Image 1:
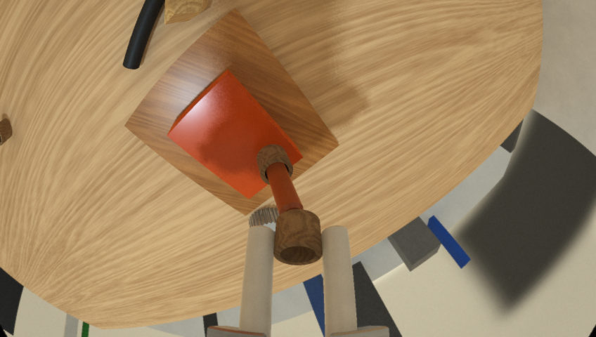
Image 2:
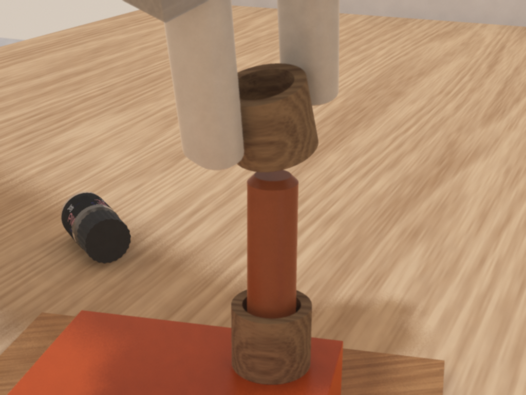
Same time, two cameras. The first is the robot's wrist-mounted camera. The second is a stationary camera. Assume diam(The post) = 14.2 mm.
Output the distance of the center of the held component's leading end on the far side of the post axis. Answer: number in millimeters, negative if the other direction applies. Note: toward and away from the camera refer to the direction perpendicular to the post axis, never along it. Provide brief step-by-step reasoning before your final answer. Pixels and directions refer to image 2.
Image 2: leading end at (275, 148), post at (272, 174)
Image 1: leading end at (298, 222), post at (292, 213)
Let g be the gap along the axis, d the offset away from image 2's camera, and s the offset to the right in image 2
s ≈ 0.8 mm
In image 2 it looks 7.0 mm out along the axis: 0.94 g + 0.33 d = 7.0
In image 1 it looks 1.1 mm across the axis (right is positive): 0.83 d + 0.56 s = 1.1
Solving: g = 7.2 mm, d = 0.8 mm
So: 0.8

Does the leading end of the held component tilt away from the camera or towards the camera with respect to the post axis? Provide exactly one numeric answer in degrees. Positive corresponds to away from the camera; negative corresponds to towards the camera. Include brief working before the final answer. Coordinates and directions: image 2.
Leading end at (275, 148)
10 mm back along its center line: (269, 117)
If it were straight, that would be at (276, 113)
The difference has a component of 2.2 px towards the camera
At about 1.01 px/mm, that's 2.2 / 1.01 = 2.2 mm
Its back end leans asin(2.2 / 10) = 13° that way, so its leading end points away from the camera
So: 13

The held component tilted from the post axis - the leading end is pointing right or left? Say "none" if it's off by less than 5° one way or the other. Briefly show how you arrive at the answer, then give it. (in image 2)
Leading end at (275, 148)
10 mm back along its center line: (269, 117)
If it were straight, that would be at (276, 113)
The difference has a component of 7.3 px left
At about 3.75 px/mm, that's 7.3 / 3.75 = 1.9 mm
Its back end leans asin(1.9 / 10) = 11° that way, so its leading end points right
So: Right

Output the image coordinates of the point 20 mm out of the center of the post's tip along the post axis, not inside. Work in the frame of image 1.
(303, 242)

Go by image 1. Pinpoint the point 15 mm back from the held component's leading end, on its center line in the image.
(298, 246)

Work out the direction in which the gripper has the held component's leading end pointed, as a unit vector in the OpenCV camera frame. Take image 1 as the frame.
[0.00, -0.59, 0.81]

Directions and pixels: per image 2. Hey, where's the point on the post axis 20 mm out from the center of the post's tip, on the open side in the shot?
(273, 103)

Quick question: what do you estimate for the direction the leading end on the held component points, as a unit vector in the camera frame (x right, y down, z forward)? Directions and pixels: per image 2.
[0.19, 0.82, 0.54]

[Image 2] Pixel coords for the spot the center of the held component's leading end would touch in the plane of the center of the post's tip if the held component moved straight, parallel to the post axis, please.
(275, 173)

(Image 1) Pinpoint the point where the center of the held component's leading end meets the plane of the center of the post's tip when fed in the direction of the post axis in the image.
(294, 213)
